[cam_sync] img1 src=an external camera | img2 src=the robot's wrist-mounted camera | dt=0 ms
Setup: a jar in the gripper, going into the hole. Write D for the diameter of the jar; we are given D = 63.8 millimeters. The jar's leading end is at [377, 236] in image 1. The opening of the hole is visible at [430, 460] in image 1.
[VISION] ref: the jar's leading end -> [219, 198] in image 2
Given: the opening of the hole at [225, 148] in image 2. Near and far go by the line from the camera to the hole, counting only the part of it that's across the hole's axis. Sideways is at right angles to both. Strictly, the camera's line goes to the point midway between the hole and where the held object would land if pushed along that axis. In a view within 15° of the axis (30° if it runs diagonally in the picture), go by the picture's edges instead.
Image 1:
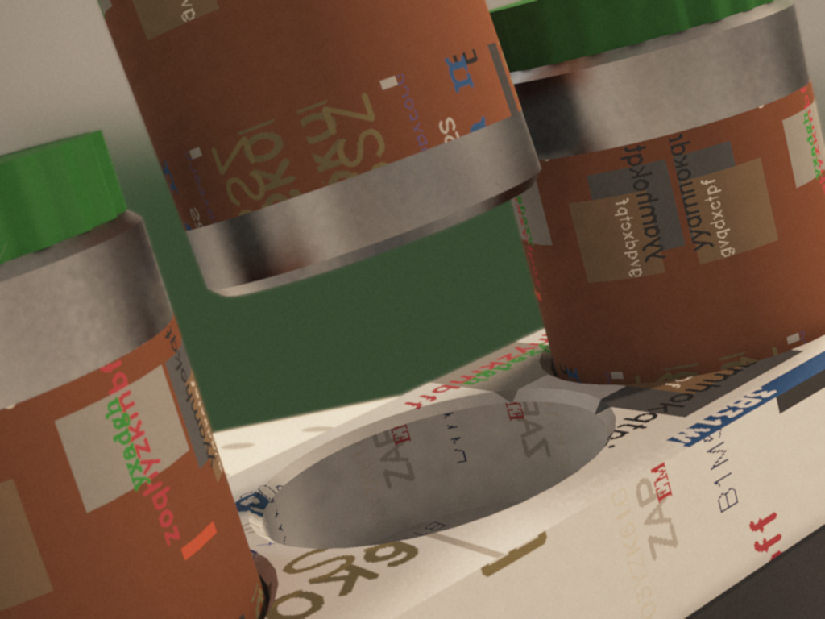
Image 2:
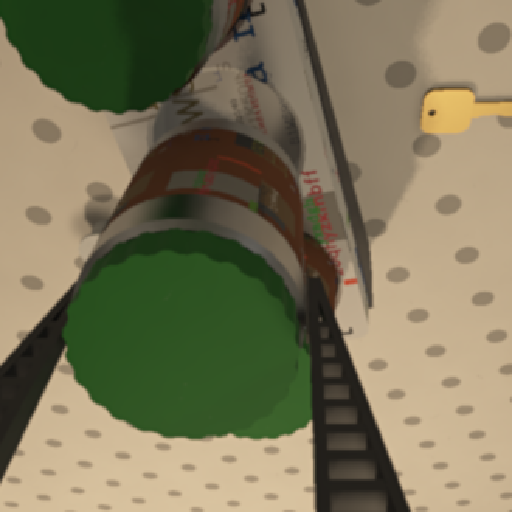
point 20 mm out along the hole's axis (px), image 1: [401, 359]
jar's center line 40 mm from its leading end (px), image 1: [301, 24]
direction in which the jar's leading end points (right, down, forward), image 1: [0.33, 0.93, 0.15]
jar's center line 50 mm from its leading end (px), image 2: [204, 262]
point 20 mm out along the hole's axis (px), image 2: [217, 167]
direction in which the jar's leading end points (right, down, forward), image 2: [0.00, -0.53, 0.85]
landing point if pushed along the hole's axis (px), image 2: [236, 156]
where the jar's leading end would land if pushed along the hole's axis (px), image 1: [437, 448]
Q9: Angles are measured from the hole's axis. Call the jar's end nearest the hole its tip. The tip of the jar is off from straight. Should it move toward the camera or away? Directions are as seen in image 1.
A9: away
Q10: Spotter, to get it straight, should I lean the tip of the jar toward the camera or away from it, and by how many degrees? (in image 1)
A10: Away from the camera, 4°
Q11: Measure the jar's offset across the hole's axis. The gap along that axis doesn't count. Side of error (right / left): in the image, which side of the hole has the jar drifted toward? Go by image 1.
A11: Right
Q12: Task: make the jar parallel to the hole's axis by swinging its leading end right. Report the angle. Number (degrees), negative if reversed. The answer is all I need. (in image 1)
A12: -4
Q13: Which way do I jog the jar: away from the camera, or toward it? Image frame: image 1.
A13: toward
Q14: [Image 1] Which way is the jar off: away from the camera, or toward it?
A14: away
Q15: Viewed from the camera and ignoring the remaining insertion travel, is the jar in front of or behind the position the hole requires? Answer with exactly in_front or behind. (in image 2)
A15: behind
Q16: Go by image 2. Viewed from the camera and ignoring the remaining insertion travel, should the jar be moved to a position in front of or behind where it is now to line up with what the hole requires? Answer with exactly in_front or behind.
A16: in_front
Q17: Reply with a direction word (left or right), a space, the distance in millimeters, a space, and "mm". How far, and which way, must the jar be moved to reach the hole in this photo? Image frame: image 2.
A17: left 6 mm
